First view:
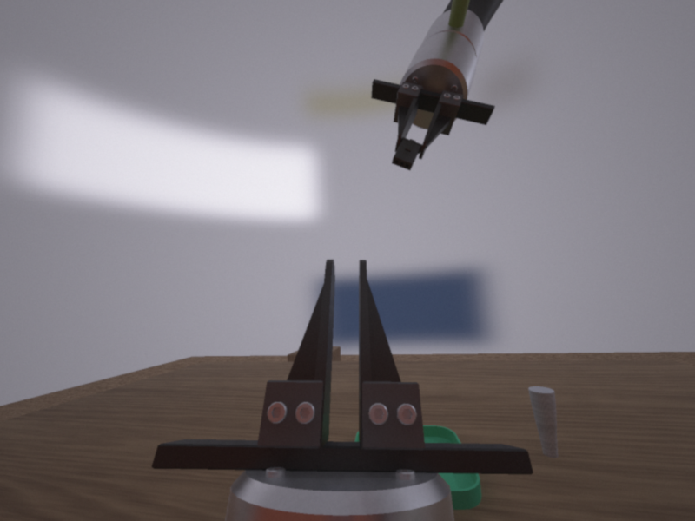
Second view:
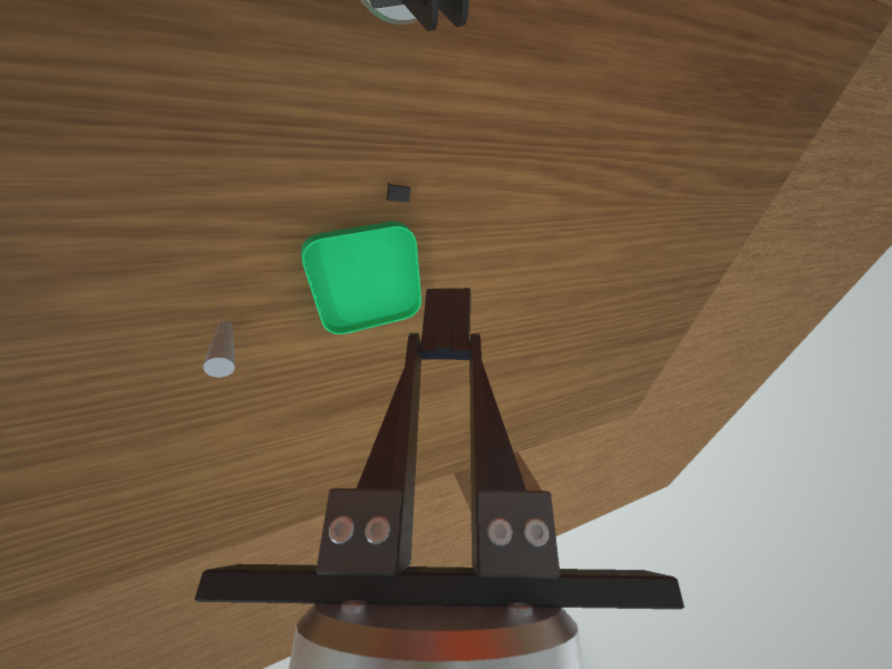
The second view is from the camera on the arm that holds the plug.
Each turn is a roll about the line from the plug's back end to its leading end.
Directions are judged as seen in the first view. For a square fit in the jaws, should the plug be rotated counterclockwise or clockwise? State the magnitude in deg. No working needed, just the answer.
6° counterclockwise

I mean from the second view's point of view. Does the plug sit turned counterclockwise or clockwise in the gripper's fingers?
counterclockwise

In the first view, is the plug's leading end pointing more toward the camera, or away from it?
toward
